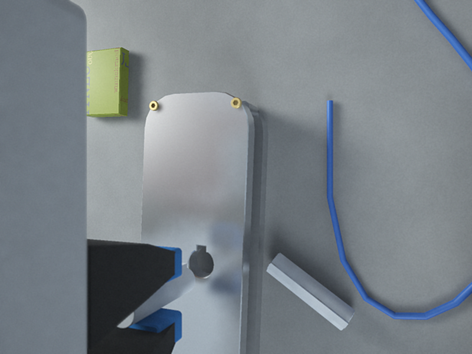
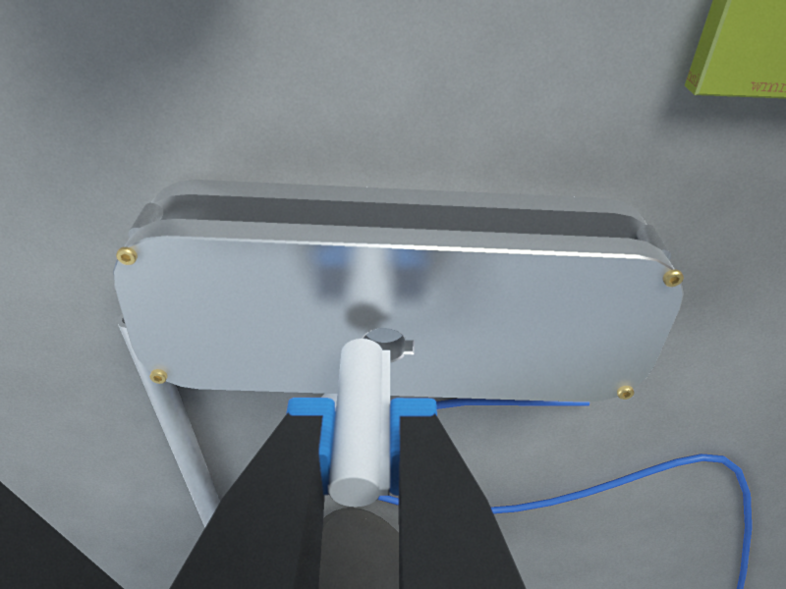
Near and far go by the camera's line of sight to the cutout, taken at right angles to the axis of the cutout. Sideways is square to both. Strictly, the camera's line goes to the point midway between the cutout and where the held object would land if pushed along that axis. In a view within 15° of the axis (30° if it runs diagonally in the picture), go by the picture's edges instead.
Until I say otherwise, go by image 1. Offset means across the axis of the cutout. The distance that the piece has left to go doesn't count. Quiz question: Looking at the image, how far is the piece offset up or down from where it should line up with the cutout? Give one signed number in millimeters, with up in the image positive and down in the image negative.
-3 mm

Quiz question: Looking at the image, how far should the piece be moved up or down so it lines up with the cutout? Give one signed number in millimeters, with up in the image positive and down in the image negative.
+3 mm

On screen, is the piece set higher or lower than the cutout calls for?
lower

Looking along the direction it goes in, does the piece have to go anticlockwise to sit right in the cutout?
No

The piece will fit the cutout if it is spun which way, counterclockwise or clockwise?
clockwise

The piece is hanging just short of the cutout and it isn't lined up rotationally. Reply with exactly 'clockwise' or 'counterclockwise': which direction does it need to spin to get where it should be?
clockwise

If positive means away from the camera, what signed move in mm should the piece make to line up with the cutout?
-6 mm

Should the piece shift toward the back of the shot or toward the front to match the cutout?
Toward the front

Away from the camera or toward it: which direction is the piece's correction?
Toward the camera.
